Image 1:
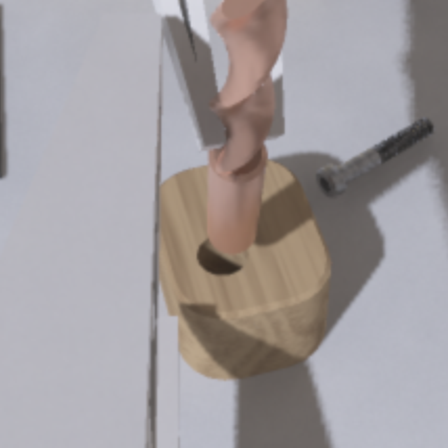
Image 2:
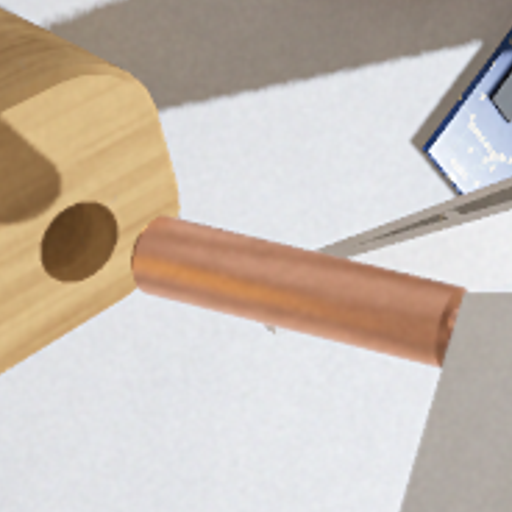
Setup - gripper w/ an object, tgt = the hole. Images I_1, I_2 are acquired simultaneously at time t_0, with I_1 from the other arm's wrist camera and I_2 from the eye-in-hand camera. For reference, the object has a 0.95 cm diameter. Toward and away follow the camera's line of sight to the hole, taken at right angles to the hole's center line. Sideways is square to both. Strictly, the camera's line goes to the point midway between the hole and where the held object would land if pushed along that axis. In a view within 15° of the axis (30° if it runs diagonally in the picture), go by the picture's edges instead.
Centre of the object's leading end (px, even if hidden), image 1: (232, 232)
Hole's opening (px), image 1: (222, 254)
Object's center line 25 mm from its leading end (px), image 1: (235, 185)
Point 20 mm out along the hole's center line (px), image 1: (219, 189)
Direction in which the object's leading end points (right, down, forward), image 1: [-0.04, 0.38, 0.92]
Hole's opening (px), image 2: (80, 242)
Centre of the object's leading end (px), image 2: (150, 253)
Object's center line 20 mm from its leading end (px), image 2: (304, 291)
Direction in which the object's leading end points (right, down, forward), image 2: [-0.95, -0.22, 0.23]
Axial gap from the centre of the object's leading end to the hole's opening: 10 mm
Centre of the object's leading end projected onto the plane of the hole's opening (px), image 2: (97, 221)
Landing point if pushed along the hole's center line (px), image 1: (233, 264)

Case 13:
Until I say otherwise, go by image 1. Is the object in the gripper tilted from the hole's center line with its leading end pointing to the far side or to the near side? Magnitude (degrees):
21° to the far side

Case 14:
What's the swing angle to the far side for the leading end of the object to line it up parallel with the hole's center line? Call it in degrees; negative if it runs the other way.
-21

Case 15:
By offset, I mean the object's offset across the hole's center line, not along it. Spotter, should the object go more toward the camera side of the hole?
No

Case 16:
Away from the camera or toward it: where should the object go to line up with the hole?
Away from it

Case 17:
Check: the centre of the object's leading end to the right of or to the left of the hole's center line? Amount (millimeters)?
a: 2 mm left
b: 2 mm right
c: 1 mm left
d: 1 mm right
b

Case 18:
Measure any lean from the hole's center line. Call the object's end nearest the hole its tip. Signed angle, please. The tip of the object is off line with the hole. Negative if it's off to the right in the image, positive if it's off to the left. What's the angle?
2°

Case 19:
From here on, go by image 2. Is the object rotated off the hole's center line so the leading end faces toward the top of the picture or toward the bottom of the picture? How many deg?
16° down

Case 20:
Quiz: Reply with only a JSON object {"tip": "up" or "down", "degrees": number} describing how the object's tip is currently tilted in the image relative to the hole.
{"tip": "down", "degrees": 16}
